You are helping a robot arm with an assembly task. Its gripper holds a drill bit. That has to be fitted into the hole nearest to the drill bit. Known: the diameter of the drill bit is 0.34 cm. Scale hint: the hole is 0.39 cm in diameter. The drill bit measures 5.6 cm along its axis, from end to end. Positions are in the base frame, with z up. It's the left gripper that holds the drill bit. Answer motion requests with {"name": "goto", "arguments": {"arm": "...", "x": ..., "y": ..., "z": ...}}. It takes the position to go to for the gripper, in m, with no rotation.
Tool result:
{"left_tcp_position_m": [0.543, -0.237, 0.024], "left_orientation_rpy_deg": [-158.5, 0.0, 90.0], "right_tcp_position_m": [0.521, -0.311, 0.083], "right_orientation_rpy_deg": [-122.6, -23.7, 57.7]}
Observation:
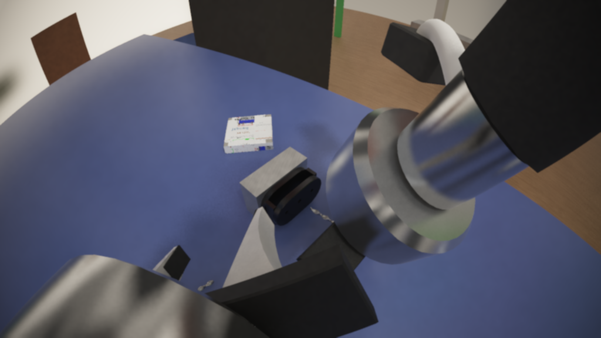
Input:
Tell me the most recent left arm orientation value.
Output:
[-158.5, 0.0, 90.0]

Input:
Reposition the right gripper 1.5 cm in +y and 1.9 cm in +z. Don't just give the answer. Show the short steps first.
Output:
Now at [0.521, -0.311, 0.083]
Move by [0.000, 0.015, 0.019]
x: 0.521 + 0.000 = 0.521
y: -0.311 + 0.015 = -0.296
z: 0.083 + 0.019 = 0.102
Answer: {"name": "goto", "arguments": {"arm": "right", "x": 0.521, "y": -0.296, "z": 0.102}}
